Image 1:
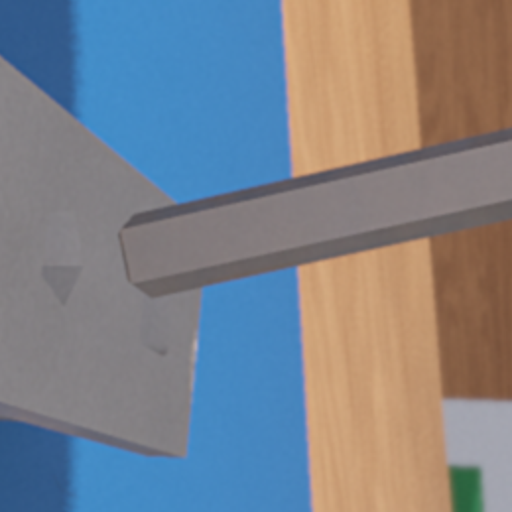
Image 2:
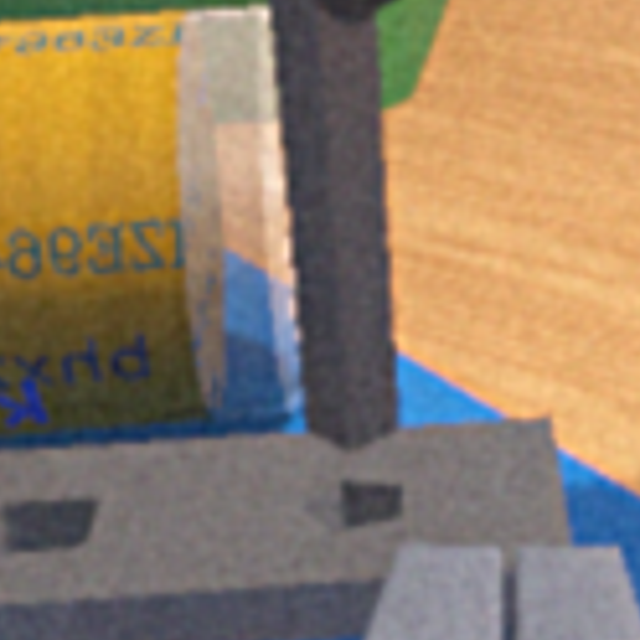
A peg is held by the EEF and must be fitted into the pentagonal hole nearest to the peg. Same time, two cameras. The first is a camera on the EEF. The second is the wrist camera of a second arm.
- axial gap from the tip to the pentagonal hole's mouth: 7.1 mm
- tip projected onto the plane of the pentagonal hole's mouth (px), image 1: x=61, y=255

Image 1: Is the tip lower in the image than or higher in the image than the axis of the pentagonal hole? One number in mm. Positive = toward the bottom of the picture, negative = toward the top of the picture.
0.2
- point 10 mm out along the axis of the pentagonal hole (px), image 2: x=347, y=395
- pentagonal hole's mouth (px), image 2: x=355, y=504
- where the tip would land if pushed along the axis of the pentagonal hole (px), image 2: x=360, y=502

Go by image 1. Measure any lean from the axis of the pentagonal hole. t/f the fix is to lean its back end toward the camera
true

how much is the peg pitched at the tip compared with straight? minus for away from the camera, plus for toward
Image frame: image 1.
+2°
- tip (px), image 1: x=133, y=257

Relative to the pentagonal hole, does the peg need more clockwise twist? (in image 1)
Yes.
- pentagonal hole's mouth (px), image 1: x=63, y=254
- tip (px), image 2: x=354, y=425
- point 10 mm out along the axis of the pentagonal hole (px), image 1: x=165, y=256

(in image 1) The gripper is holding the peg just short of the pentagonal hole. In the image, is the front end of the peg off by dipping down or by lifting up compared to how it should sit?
down

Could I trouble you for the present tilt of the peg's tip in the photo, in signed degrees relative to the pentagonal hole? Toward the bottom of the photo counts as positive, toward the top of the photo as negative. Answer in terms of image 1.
+13°
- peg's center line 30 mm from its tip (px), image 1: x=449, y=186
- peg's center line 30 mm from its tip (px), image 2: x=332, y=113
